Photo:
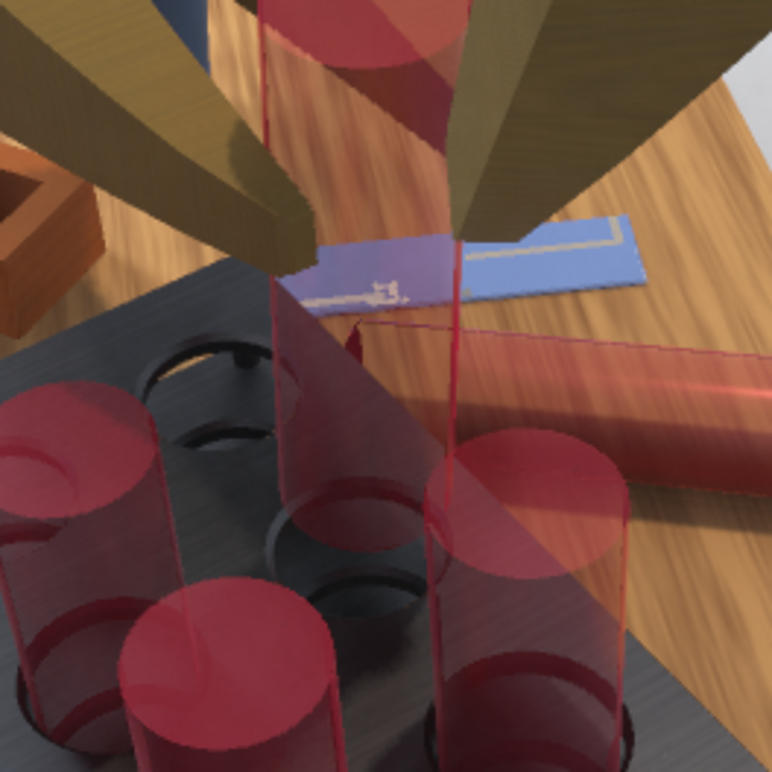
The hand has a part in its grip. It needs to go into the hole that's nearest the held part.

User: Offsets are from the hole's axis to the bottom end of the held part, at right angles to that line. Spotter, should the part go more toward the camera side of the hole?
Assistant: No
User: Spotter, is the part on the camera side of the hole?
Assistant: Yes
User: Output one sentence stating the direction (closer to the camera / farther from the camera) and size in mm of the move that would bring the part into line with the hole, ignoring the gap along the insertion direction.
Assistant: Move it 4 mm farther from the camera.
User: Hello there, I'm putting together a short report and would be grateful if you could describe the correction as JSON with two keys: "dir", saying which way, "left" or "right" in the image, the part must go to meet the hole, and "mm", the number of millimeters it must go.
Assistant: {"dir": "left", "mm": 2}
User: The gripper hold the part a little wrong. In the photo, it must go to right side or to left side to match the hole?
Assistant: Left side
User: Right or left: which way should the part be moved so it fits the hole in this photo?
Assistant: left
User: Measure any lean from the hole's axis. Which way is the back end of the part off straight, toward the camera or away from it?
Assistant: Toward the camera, by 2°.
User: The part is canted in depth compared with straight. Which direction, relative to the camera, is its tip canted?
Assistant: Away from the camera
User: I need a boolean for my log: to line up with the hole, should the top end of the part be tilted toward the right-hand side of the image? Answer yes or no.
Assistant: no
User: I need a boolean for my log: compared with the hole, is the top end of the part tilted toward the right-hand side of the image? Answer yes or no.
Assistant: yes
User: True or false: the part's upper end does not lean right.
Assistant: false
